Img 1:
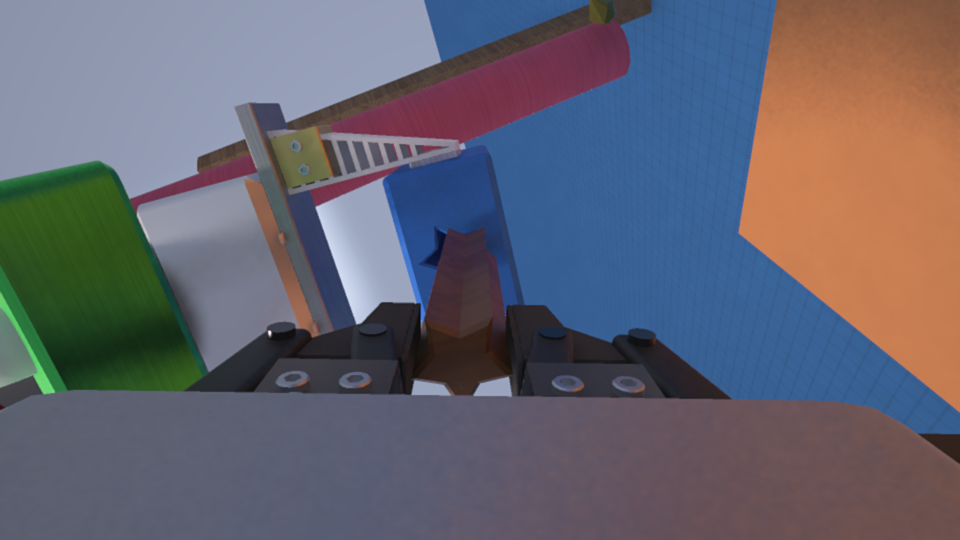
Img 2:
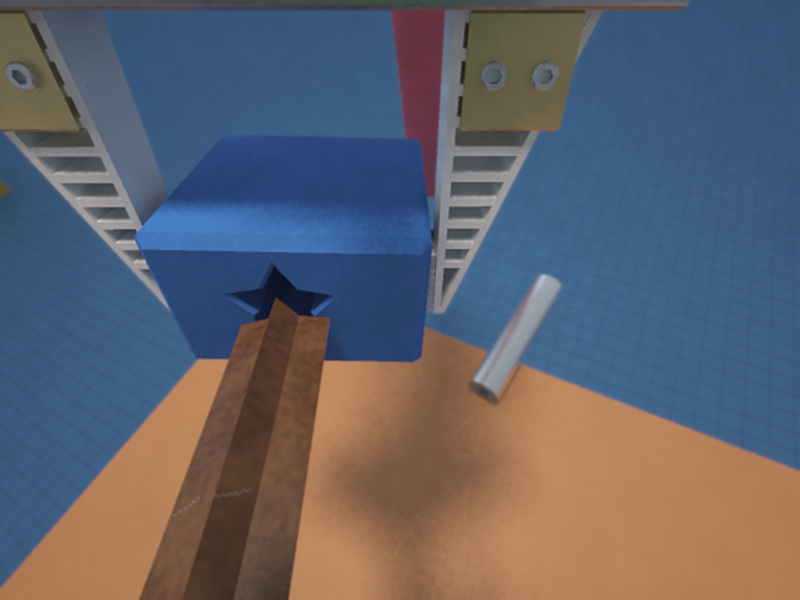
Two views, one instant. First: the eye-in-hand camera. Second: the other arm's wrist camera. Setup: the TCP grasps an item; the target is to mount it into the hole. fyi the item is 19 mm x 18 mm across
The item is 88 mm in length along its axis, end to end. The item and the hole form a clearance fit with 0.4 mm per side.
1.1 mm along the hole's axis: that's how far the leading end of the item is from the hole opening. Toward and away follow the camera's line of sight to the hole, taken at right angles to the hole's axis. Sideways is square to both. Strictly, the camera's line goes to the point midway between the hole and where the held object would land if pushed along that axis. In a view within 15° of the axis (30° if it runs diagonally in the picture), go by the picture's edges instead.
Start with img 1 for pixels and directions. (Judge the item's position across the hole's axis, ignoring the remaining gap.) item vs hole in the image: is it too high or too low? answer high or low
high
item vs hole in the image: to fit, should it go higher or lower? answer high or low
low
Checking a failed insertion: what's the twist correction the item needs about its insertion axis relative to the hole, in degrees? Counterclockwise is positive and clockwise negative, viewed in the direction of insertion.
-7°
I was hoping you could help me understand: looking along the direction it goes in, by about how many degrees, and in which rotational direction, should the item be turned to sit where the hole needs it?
7° clockwise
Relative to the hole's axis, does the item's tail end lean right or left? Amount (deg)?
0°
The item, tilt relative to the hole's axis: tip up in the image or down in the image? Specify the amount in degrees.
down, 1°
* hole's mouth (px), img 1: (453, 256)
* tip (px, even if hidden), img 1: (467, 250)
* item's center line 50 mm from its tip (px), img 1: (464, 296)
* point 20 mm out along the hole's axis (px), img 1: (452, 273)
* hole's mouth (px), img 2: (282, 308)
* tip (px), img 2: (290, 328)
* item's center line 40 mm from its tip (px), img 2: (240, 533)
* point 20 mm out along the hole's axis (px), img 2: (257, 388)
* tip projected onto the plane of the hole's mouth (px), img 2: (291, 324)
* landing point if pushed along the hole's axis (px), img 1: (467, 249)
